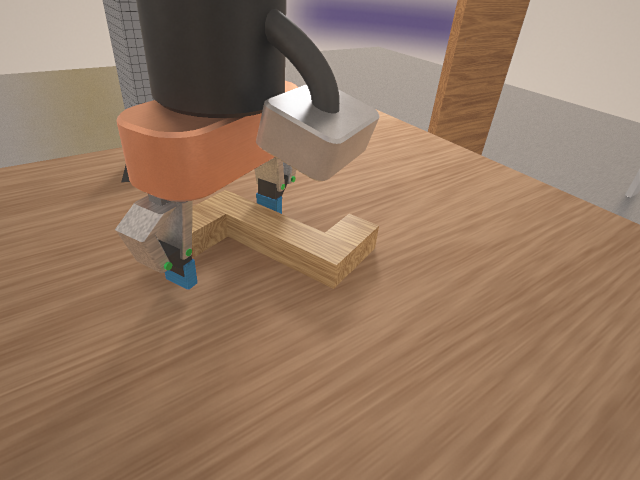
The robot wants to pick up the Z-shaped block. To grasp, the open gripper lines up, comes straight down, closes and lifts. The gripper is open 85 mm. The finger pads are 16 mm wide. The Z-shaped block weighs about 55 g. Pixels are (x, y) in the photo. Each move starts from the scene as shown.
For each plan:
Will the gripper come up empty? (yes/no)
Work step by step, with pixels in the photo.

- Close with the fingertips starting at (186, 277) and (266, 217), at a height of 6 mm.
Way in: clear.
The fingers overlap it by 13 mm from their tips.
Width at the pads: 26 mm
Once gripped, the pads press on it head-on.
Weight: about 55 g
Center of mass: (274, 234), 21 mm horizontally from the middle of where it's gripped
The pads can hold that.
Answer: no

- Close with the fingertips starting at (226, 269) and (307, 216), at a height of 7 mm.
Way in: clear.
The fingers overlap it by 13 mm from their tips.
Width at the pads: 25 mm
Once gripped, the pads press on it head-on.
Weight: about 55 g
Center of mass: (274, 234), 1 mm horizontally from the middle of where it's gripped
The pads can hold that.
Answer: no

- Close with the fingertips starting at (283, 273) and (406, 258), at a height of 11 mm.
Way in: clear.
The fingers overlap it by 9 mm from their tips.
They meet a corner or a slope.
That's too steep for friction to hold.
Answer: yes

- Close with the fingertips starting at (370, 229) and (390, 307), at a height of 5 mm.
Way in: clear.
The fingers overlap it by 15 mm from their tips.
They meet a corner or a slope.
That's too steep for friction to hold.
Answer: yes

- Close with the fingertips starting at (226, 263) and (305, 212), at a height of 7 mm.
Way in: clear.
The fingers overlap it by 13 mm from their tips.
Width at the pads: 25 mm
Once gripped, the pads press on it head-on.
Weight: about 55 g
Center of mass: (274, 234), 4 mm horizontally from the middle of where it's gripped
The pads can hold that.
Answer: no

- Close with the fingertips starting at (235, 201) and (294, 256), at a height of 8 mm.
Way in: a finger hits the Z-shaped block at (301, 249).
Answer: yes

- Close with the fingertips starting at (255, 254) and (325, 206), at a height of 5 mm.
Way in: clear.
The fingers overlap it by 15 mm from their tips.
Width at the pads: 24 mm
Once gripped, the pads press on it head-on.
Weight: about 55 g
Center of mass: (274, 234), 0 mm horizontally from the middle of where it's gripped
The pads can hold that.
Answer: no

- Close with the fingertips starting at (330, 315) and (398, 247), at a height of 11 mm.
Way in: clear.
Between the pads: nothing. They close 9 mm to the side of it.
Answer: yes
